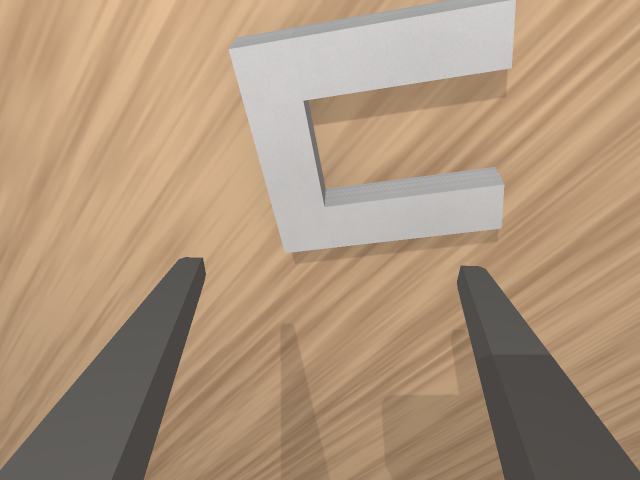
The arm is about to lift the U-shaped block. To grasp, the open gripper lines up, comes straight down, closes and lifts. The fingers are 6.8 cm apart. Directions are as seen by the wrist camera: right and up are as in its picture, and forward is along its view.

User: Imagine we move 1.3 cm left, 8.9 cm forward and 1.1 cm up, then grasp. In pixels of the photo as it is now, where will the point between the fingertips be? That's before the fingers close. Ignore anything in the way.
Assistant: (297, 234)

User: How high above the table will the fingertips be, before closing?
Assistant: 0.4 cm

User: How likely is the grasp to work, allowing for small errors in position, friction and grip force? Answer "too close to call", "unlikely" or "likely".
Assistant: unlikely
